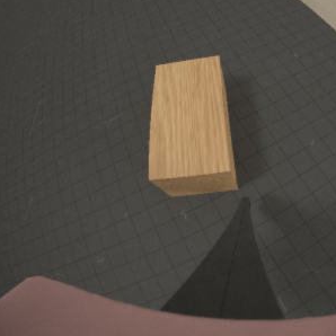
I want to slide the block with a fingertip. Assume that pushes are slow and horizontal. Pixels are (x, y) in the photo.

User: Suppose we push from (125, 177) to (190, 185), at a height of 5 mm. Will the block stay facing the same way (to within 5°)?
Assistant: No.
